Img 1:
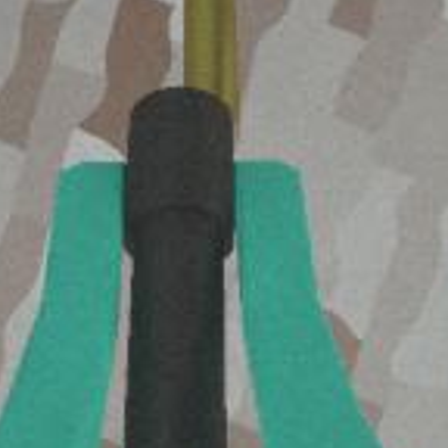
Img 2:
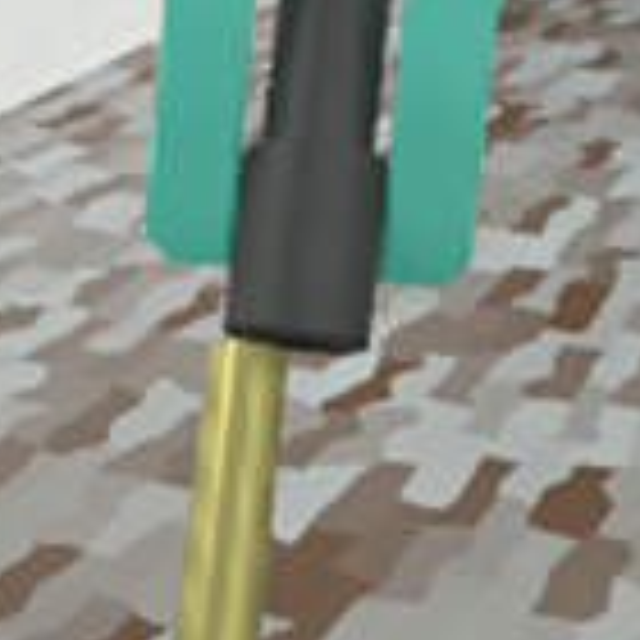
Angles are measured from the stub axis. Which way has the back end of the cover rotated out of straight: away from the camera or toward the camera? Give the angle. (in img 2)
Toward the camera, 7°
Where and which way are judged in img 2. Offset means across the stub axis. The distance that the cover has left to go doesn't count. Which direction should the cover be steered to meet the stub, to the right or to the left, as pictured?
It should be steered to the left.
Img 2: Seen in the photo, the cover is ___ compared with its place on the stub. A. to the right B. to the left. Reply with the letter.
A
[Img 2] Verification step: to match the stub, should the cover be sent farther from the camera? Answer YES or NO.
YES
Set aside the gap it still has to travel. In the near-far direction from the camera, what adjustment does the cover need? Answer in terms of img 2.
Move it farther from the camera.
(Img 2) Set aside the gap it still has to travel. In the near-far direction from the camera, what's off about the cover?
It's too near the camera.
